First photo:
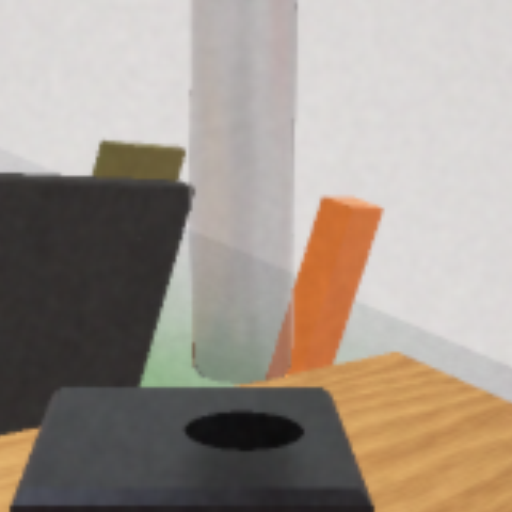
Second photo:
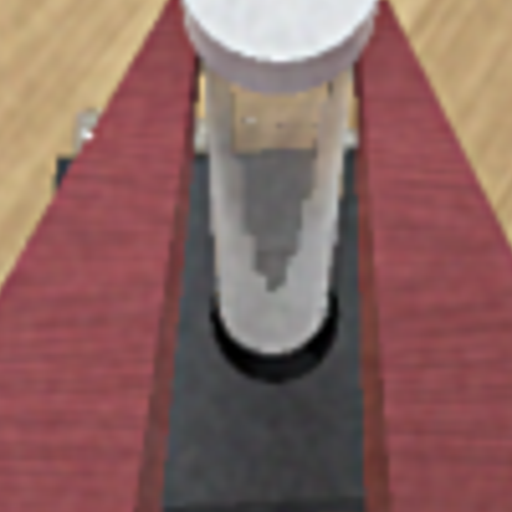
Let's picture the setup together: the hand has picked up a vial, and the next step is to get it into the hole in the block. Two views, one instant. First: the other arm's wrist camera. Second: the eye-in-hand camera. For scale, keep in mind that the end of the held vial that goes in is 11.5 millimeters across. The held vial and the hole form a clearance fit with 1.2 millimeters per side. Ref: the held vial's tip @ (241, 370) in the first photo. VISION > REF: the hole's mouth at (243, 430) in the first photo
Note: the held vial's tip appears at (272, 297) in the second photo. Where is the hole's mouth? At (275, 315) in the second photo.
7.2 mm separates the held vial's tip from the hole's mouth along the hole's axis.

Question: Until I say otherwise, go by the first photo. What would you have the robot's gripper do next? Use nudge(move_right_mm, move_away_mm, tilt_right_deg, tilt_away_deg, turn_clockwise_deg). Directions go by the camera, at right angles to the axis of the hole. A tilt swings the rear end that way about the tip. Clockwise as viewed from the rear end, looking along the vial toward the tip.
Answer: nudge(0.3, 0.0, 0, 0, 0)
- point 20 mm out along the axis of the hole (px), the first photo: (245, 261)
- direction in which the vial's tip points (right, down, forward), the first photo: [0.00, 0.98, 0.21]
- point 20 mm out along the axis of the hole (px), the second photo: (277, 263)
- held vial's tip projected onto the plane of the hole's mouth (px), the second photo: (272, 314)
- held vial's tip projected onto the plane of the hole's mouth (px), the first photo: (241, 430)
